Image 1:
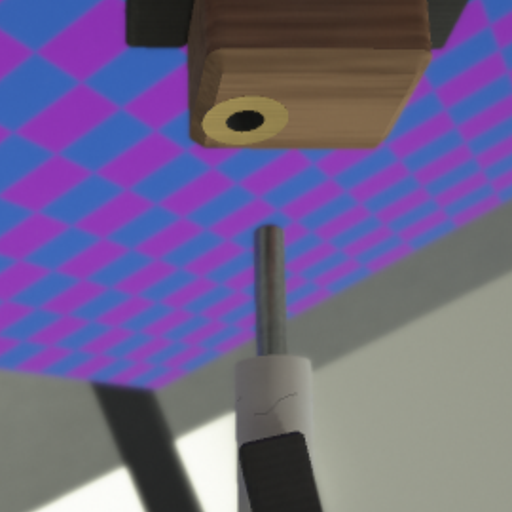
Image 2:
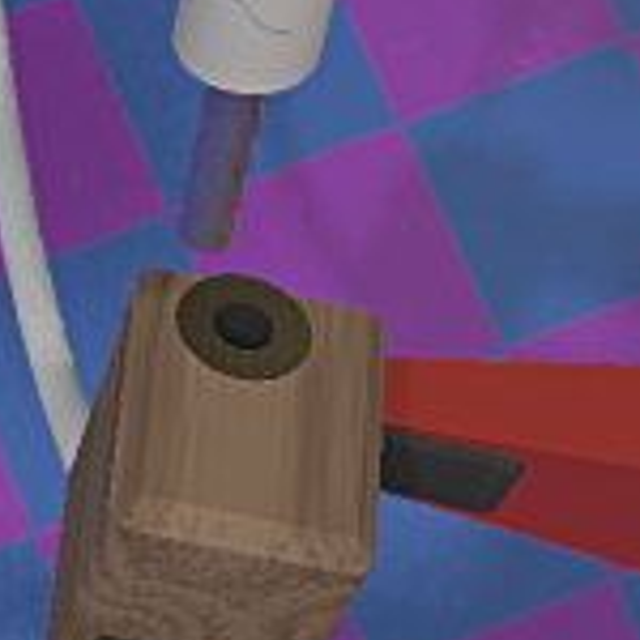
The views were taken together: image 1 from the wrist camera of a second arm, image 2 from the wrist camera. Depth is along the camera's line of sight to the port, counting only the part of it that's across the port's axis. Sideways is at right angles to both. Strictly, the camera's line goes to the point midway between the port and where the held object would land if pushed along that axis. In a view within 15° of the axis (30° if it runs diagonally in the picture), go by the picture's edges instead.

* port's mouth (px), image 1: (245, 120)
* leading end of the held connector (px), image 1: (268, 227)
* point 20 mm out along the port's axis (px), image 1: (250, 266)
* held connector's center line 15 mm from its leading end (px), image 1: (271, 340)
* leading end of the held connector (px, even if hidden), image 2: (203, 239)
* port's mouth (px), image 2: (243, 326)
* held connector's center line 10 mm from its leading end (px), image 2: (226, 134)
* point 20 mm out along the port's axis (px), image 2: (324, 134)
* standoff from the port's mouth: 12 mm
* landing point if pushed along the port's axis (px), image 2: (162, 346)
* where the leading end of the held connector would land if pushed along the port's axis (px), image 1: (264, 147)
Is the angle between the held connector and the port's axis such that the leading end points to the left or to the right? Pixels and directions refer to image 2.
right
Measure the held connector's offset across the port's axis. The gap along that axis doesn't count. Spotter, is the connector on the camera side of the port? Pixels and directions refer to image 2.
Yes
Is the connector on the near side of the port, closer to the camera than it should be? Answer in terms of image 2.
Yes
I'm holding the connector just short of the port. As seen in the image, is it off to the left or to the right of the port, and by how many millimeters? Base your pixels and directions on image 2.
To the left, 5 mm
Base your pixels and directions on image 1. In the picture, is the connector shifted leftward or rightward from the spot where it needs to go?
It's shifted rightward.
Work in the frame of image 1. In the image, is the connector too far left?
No
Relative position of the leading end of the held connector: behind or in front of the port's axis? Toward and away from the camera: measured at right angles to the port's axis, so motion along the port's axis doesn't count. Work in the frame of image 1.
behind
